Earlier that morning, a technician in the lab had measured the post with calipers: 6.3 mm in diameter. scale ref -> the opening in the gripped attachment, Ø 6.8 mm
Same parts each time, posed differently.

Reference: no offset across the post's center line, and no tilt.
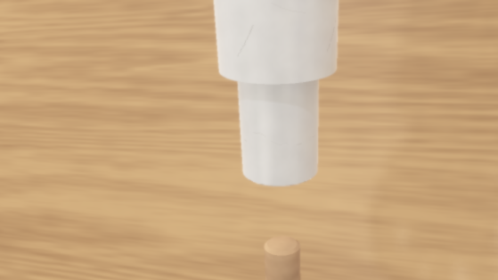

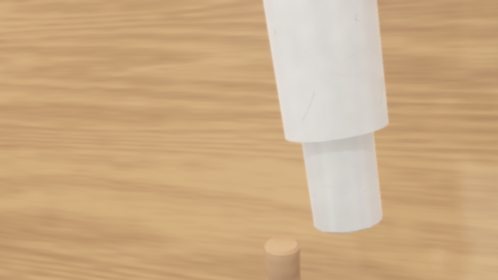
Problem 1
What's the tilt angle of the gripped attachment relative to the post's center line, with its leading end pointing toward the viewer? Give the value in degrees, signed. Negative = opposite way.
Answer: 9.4
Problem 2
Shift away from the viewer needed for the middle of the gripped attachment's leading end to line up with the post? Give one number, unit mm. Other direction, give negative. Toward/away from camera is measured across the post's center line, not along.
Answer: -3.9
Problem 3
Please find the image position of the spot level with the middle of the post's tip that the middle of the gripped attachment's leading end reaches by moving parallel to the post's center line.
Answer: [347, 233]

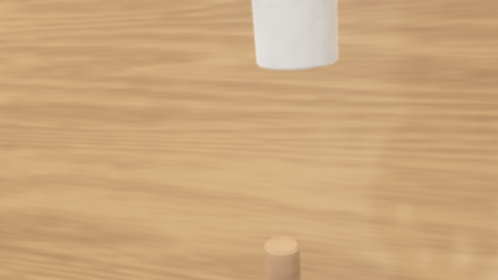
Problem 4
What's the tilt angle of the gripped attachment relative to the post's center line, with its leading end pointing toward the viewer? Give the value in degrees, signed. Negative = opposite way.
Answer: 2.8
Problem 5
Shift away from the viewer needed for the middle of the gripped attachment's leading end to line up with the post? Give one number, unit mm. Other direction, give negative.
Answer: -1.5
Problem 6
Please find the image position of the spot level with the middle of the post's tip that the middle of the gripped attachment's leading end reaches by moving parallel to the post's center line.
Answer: [298, 238]

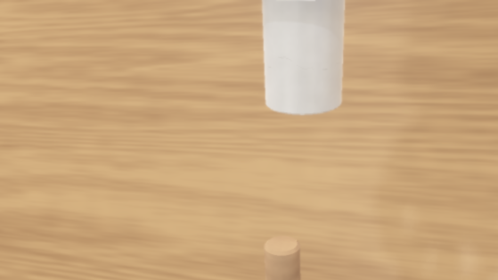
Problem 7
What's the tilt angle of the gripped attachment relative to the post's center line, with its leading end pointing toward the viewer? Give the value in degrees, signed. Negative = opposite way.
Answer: 0.0
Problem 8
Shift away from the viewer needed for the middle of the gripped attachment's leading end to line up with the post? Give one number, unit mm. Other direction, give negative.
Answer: -4.4
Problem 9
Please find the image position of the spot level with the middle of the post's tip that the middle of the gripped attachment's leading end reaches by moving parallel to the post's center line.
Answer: [303, 230]

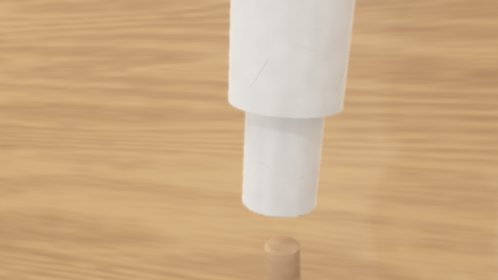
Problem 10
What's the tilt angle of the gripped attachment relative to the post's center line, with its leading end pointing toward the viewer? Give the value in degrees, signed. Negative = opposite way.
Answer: 3.5
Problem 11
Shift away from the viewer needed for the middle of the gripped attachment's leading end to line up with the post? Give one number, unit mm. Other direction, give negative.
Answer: 1.6
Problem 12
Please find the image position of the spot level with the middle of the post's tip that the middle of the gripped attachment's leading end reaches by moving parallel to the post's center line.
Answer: [280, 248]

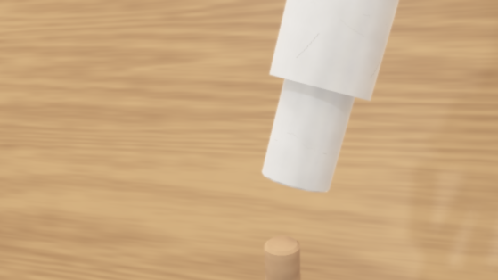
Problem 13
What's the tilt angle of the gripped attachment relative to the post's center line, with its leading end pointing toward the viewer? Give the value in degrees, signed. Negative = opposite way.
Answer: 13.8
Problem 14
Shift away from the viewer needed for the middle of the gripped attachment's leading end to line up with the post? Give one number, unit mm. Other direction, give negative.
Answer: -5.2
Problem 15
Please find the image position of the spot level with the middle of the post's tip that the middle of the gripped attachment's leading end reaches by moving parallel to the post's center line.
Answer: [295, 228]

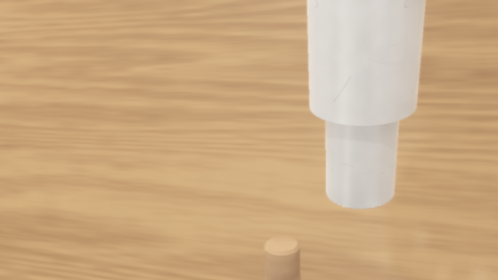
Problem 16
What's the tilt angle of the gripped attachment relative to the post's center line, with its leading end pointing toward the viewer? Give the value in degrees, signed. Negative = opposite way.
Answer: -3.7
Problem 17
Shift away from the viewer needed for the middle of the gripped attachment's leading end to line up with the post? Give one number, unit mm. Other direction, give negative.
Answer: -8.2
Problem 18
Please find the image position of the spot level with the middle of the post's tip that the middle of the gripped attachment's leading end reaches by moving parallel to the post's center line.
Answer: [358, 222]
